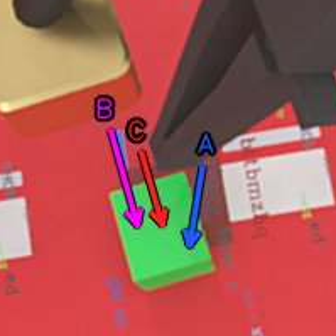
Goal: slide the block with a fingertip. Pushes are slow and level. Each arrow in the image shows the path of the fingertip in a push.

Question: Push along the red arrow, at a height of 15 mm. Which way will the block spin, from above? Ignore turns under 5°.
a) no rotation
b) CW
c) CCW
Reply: a
